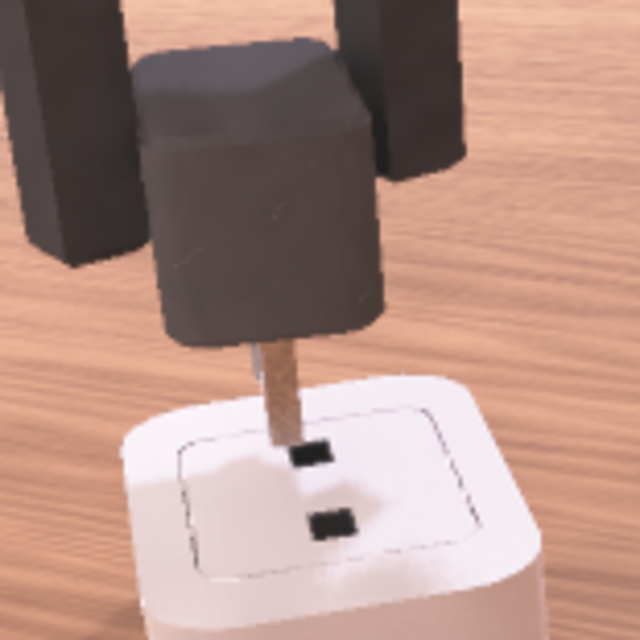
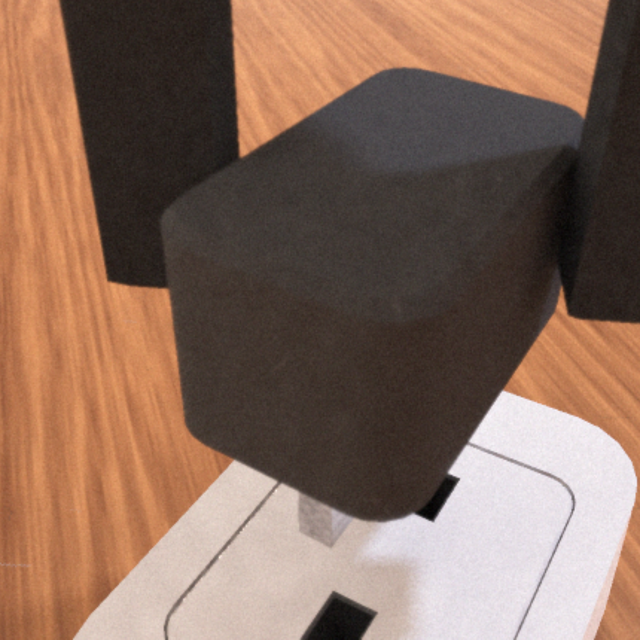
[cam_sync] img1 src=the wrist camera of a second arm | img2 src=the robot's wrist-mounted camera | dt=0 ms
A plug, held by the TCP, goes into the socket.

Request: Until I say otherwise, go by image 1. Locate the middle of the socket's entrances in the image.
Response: (321, 487)
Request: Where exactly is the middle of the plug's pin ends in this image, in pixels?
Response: (277, 405)
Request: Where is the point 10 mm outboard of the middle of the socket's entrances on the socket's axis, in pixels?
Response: (310, 413)
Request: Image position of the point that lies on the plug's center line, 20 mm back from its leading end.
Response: (260, 246)
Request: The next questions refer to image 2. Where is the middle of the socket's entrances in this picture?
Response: (385, 555)
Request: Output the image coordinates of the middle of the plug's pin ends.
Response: (381, 456)
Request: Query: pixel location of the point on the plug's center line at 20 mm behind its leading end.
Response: (390, 321)
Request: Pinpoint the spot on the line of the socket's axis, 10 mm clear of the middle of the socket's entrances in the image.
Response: (386, 497)
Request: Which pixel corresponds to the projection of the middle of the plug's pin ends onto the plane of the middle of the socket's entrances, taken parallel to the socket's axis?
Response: (380, 510)
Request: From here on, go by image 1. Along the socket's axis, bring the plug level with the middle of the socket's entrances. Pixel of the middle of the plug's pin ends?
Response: (287, 475)
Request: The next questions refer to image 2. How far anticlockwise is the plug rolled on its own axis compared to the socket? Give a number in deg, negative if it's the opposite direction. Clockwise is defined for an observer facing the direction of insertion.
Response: -1
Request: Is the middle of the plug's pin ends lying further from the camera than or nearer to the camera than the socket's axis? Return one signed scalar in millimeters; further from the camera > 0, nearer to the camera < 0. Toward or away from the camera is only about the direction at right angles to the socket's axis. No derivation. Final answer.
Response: +6.5
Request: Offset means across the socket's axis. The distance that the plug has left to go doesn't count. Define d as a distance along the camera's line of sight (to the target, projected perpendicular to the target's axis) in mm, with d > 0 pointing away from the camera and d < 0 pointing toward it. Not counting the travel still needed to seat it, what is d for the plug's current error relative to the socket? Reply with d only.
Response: 6.5
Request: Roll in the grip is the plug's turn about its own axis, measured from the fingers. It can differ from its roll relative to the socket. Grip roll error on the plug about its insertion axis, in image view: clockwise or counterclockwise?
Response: clockwise
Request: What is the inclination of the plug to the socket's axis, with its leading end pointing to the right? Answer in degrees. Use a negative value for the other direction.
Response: -2
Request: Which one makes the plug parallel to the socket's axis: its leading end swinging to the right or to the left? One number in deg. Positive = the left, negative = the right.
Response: -2
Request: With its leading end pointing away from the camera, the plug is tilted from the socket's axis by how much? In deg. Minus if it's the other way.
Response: +1
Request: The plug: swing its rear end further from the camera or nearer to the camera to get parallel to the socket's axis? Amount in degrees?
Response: 1° further
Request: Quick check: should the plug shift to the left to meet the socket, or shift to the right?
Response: It should shift to the right.
